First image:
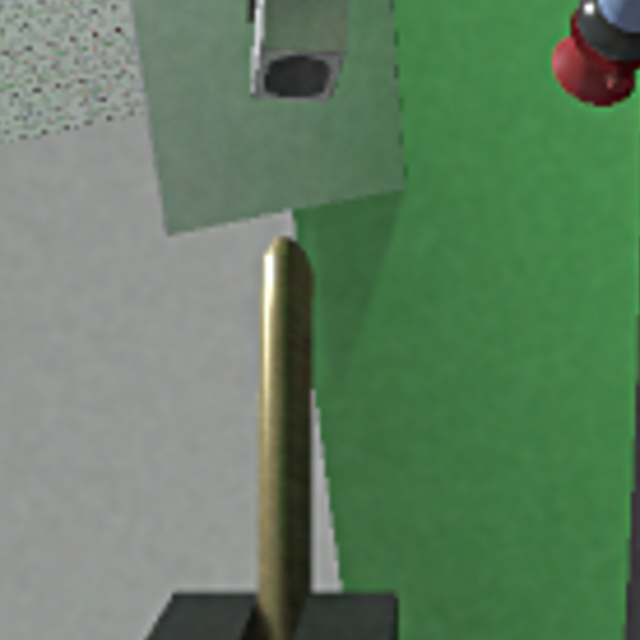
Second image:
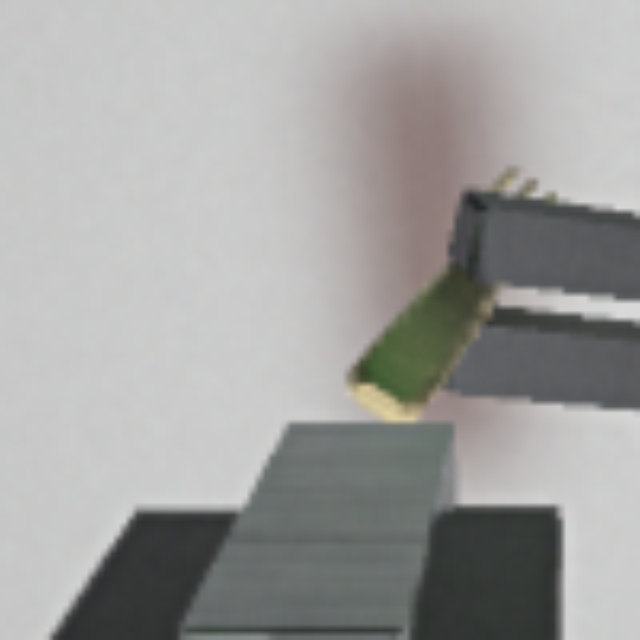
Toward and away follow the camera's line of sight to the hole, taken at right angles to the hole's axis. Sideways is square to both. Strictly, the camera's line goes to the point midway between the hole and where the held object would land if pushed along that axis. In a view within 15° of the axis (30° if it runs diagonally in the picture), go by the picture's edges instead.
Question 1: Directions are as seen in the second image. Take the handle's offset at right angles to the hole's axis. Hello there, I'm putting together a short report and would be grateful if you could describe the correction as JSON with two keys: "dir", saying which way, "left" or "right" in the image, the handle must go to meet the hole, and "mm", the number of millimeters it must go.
{"dir": "right", "mm": 3.0}
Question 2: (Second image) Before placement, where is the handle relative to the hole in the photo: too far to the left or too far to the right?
It's too far to the left.
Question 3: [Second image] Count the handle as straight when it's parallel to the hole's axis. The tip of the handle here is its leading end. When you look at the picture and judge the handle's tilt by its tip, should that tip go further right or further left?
The tip should go further right.
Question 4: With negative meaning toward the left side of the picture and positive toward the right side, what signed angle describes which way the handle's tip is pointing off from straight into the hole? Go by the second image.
-6.3°
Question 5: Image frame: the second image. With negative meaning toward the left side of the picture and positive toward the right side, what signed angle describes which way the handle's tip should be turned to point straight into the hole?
+6.3°
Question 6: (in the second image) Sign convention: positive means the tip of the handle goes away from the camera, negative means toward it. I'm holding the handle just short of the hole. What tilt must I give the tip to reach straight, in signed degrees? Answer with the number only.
-2.5
